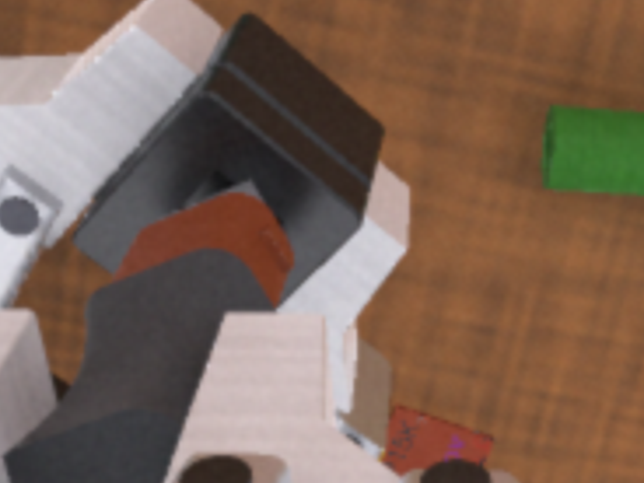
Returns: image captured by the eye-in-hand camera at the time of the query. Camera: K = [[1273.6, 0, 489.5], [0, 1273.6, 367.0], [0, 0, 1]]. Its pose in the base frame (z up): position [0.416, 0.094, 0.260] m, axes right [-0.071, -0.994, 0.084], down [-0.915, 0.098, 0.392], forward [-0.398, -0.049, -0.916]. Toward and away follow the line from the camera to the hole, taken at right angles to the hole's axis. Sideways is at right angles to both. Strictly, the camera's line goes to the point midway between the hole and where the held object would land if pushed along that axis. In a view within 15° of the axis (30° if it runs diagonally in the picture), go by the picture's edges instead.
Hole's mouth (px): (215, 232)
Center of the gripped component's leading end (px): (224, 226)
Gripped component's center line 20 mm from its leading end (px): (178, 332)
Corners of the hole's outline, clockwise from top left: (216, 168), (283, 222), (213, 292), (147, 242)
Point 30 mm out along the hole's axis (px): (139, 404)
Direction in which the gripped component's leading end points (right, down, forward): [0.04, -0.57, 0.82]
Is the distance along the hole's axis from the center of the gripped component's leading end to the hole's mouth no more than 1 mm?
Yes
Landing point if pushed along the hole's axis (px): (225, 225)
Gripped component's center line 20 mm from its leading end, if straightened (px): (179, 332)
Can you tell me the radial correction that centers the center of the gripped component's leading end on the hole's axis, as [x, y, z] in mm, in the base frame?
[-0.7, 1.2, -0.3]
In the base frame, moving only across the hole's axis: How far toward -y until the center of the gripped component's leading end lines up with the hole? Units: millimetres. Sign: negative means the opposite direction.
-1
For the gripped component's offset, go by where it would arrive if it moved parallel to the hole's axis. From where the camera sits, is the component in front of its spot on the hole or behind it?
in front
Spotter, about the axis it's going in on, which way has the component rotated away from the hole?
Clockwise
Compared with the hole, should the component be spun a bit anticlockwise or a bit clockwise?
anticlockwise
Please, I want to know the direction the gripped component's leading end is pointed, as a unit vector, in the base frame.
[0.20, -0.14, -0.97]
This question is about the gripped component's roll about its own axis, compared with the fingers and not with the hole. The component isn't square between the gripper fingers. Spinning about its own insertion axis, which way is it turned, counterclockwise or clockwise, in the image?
counterclockwise
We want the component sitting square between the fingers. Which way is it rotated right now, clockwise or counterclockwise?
Right now it's rotated counterclockwise, by 24.0°.
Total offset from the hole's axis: 1 mm
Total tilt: 0.3 degrees
